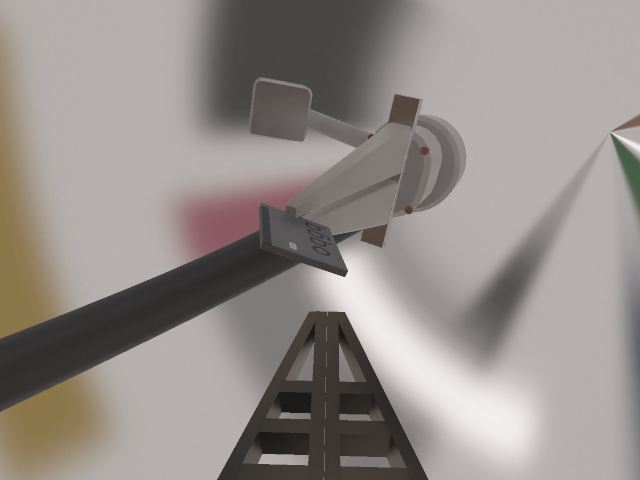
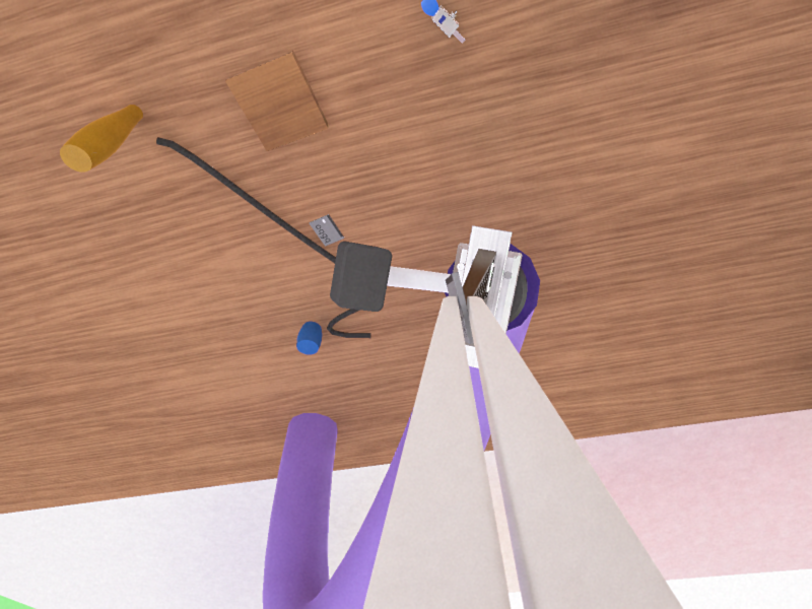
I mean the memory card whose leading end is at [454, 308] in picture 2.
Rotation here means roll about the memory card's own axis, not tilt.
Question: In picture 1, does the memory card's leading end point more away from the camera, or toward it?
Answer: Toward

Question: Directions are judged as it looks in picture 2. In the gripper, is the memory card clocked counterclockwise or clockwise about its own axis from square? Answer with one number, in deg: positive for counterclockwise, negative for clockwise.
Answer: 14

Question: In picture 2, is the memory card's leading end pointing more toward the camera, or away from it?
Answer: Away

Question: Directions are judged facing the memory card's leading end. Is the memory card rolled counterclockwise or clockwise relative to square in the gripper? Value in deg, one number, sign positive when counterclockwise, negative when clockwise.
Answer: -14
